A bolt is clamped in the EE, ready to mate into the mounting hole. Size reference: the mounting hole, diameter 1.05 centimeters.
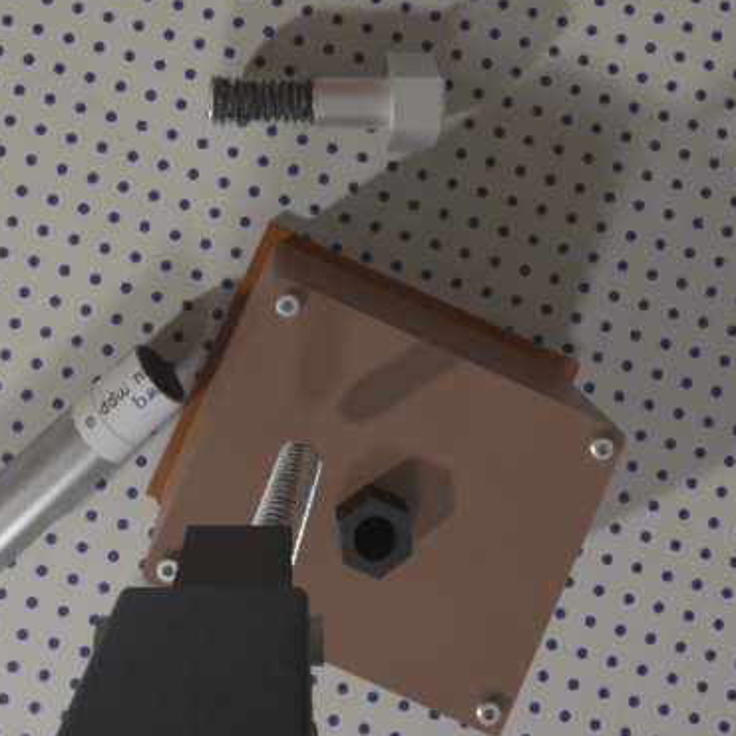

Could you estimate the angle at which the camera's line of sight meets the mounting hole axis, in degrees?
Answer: 30 degrees
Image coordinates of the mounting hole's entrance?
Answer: [375, 538]
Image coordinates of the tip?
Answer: [301, 458]
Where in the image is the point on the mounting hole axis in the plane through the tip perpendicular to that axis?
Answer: [376, 544]
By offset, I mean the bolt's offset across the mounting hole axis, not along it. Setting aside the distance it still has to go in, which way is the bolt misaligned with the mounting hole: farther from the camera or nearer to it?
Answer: Nearer
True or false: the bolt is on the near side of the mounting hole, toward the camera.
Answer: True
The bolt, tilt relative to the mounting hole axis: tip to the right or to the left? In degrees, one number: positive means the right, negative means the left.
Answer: +15
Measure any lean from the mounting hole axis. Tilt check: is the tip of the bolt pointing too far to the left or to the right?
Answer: right
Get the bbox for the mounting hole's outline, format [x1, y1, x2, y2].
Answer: [353, 515, 397, 561]
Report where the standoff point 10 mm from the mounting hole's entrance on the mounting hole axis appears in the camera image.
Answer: [381, 564]
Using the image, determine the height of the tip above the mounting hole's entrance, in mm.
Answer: 2.3 mm
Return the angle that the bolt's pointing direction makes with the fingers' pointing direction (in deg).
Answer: 13 degrees
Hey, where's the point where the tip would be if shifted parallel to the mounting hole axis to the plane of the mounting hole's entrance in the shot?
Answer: [301, 453]
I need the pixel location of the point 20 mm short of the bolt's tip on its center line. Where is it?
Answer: [282, 514]
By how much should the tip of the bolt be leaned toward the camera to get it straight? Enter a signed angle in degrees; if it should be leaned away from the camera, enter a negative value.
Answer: -5°
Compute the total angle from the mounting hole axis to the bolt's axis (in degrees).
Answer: 16 degrees
